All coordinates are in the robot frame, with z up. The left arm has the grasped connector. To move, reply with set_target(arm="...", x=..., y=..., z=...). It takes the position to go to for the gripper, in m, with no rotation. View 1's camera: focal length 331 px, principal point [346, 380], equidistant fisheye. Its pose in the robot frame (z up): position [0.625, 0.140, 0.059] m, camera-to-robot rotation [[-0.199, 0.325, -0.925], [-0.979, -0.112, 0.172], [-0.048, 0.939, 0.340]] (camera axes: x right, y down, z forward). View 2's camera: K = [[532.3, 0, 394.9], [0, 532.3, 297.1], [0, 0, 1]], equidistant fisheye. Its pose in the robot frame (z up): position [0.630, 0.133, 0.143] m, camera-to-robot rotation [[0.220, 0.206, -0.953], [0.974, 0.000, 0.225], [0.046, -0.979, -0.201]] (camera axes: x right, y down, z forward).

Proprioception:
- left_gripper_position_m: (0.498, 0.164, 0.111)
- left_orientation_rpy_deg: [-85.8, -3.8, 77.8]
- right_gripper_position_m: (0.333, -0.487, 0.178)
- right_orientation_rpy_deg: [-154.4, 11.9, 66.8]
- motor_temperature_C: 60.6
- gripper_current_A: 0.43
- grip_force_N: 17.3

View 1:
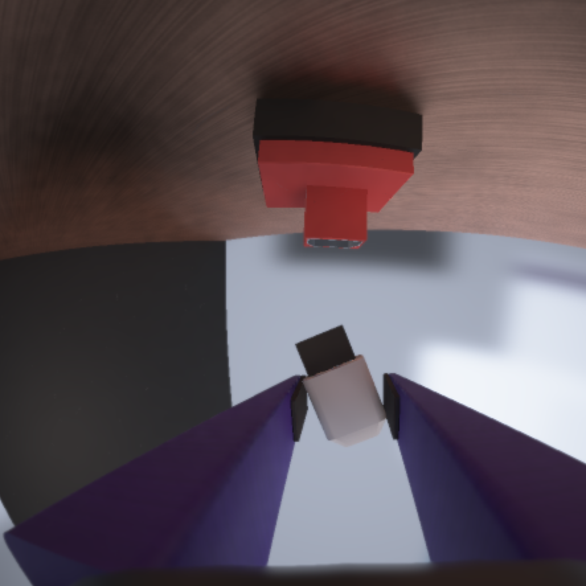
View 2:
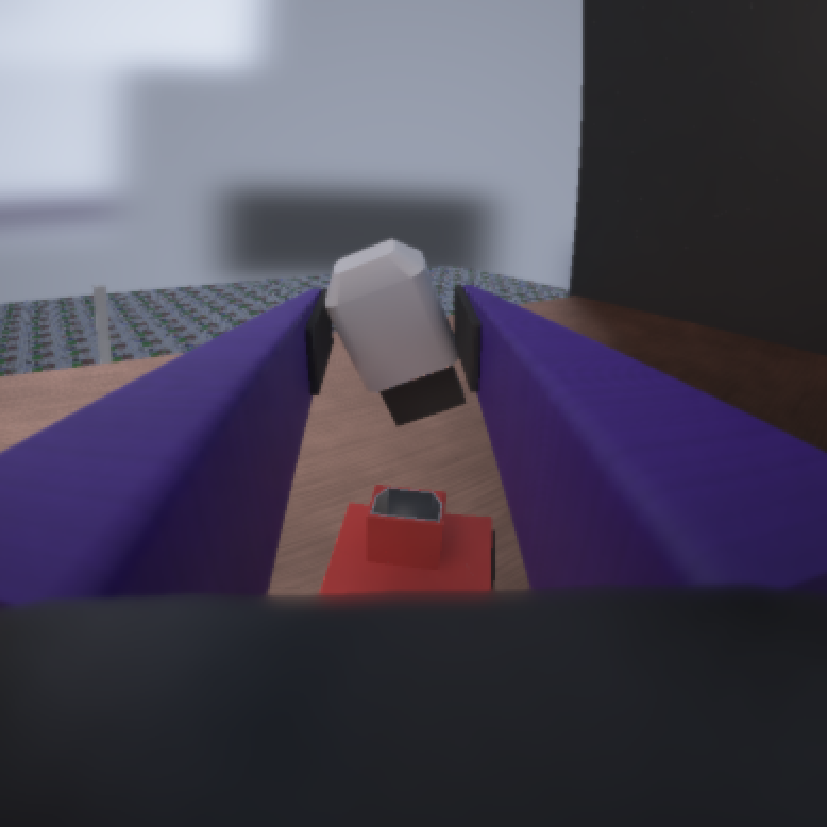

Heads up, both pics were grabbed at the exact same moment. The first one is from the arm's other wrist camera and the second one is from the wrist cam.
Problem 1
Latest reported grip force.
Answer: 17.3 N
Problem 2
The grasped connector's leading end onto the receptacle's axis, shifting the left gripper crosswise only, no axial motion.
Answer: set_target(arm="left", x=0.498, y=0.159, z=0.111)
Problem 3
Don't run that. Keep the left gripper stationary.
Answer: set_target(arm="left", x=0.498, y=0.164, z=0.111)
